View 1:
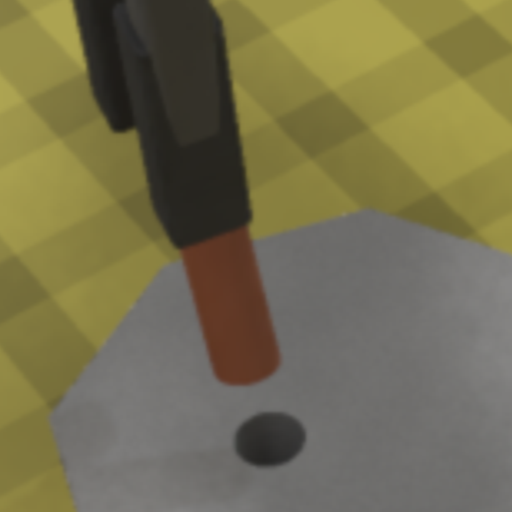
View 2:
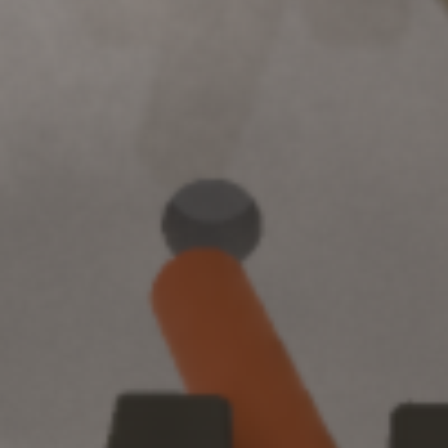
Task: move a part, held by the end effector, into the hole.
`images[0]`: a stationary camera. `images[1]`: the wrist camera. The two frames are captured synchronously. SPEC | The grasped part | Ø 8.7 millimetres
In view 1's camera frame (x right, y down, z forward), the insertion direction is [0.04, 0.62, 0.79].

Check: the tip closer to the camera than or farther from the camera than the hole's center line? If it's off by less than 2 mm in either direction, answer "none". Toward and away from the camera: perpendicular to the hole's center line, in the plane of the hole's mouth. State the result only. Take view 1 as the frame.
none

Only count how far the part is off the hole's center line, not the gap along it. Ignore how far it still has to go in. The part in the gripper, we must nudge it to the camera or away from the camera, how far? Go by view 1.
Away from the camera, 1 mm.

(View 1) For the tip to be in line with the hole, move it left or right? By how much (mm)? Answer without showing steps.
1 mm right

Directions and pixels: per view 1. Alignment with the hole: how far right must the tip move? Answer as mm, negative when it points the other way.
+1

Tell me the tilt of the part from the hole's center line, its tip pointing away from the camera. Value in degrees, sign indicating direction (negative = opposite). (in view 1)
-12

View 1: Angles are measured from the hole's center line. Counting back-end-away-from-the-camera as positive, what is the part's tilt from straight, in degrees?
12 degrees

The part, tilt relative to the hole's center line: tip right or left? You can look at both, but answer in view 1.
Right
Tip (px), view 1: (247, 364)
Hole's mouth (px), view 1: (269, 439)
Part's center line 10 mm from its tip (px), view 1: (230, 300)
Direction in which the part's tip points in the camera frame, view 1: [0.14, 0.75, 0.65]
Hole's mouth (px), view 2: (212, 225)
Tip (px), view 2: (200, 294)
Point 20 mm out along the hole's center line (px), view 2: (212, 325)
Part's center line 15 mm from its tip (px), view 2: (239, 377)
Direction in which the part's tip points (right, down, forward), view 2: [-0.24, -0.56, 0.79]
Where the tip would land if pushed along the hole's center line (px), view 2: (201, 212)
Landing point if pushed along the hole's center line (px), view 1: (263, 448)

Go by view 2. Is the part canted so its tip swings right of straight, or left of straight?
Left
